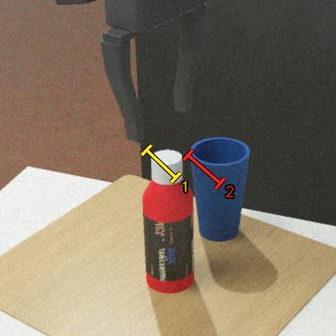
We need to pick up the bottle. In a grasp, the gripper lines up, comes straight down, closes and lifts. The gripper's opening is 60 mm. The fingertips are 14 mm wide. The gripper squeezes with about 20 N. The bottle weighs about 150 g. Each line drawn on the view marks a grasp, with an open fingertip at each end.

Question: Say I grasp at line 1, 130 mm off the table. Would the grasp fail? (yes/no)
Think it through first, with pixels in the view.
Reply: Open fingertips: (146, 150) and (175, 177)
Way in: clear.
The fingers overlap it by 8 mm from their tips.
Width at the pads: 28 mm
Once gripped, the pads press on it head-on.
Weight: about 150 g
Center of mass: (168, 229), 3 mm horizontally from the middle of where it's gripped
The pads can hold that.
Answer: no
